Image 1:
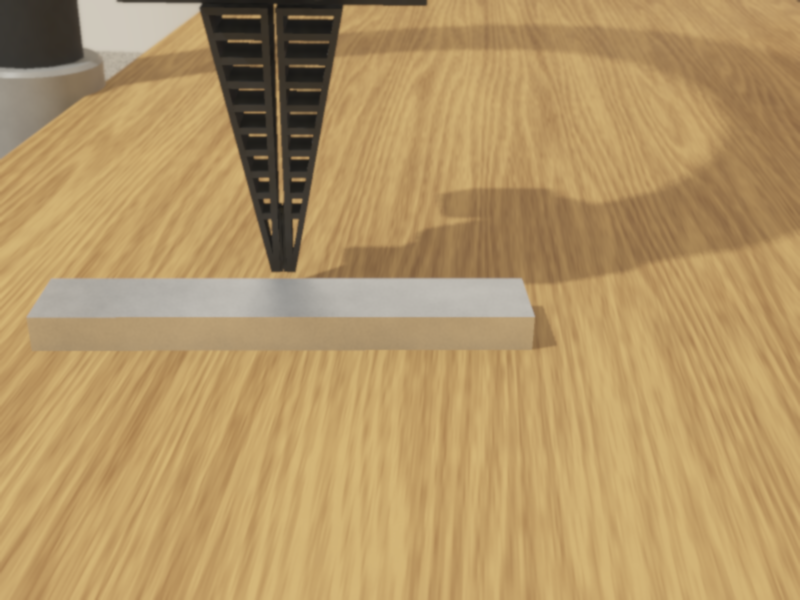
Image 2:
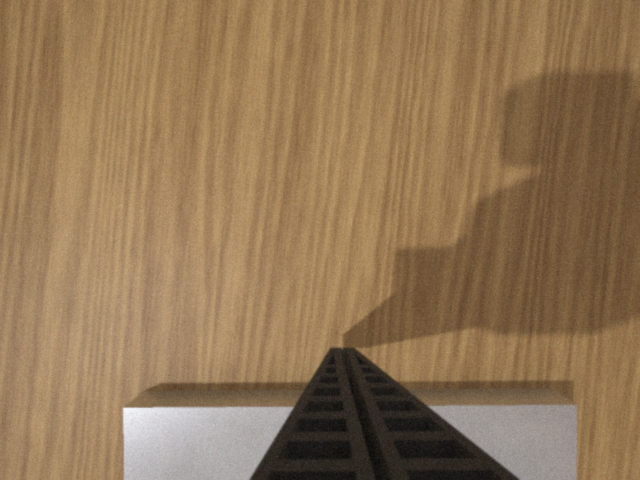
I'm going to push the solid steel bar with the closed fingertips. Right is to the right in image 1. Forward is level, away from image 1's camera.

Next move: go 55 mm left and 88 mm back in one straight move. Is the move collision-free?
No.
